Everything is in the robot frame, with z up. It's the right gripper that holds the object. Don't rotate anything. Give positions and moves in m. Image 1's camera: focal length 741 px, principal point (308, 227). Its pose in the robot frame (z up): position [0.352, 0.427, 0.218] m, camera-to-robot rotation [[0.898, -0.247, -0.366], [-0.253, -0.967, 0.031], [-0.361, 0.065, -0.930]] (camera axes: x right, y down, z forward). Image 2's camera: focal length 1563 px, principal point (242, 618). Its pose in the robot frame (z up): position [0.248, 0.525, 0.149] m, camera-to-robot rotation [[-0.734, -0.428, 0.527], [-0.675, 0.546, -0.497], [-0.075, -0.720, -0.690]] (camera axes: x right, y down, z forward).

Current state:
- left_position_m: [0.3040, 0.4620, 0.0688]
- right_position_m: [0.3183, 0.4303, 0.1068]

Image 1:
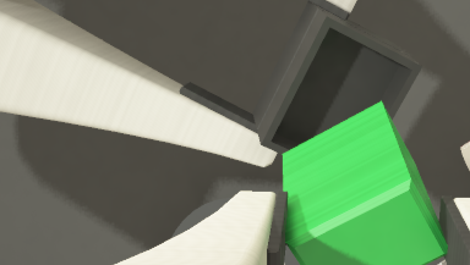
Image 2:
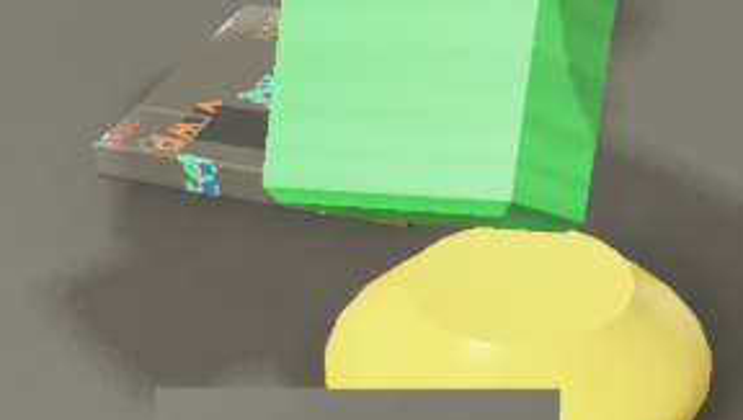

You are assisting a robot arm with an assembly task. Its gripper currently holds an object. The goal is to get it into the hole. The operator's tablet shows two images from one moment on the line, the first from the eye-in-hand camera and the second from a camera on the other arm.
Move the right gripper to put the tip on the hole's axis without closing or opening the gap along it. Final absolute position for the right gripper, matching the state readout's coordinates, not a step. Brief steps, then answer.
Now at [0.3183, 0.4303, 0.1068]
Move by [0.0029, 0.0049, 0.0016]
x: 0.3183 + 0.0029 = 0.3212
y: 0.4303 + 0.0049 = 0.4352
z: 0.1068 + 0.0016 = 0.1084
So: [0.3212, 0.4352, 0.1084]
